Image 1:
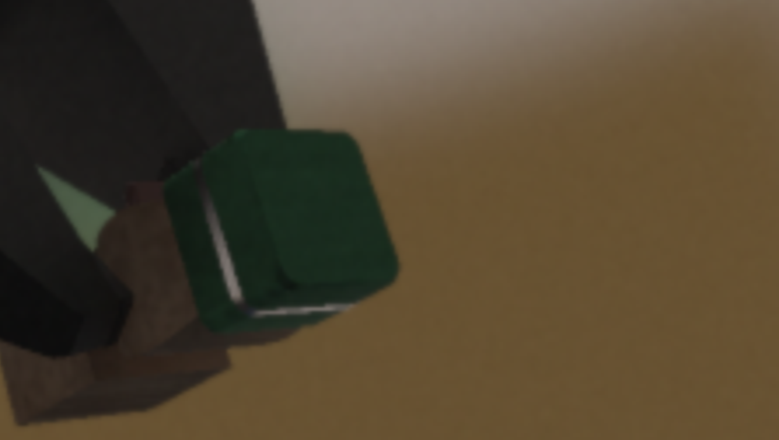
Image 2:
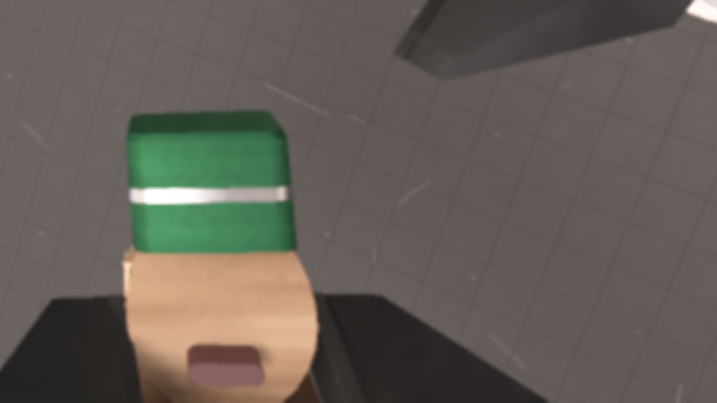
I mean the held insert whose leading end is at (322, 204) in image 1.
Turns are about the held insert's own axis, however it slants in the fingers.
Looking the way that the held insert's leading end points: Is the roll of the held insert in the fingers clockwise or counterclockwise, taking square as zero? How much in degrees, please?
counterclockwise, 9°
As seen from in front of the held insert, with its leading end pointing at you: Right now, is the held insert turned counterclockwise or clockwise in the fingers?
clockwise
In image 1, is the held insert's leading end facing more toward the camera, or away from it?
toward
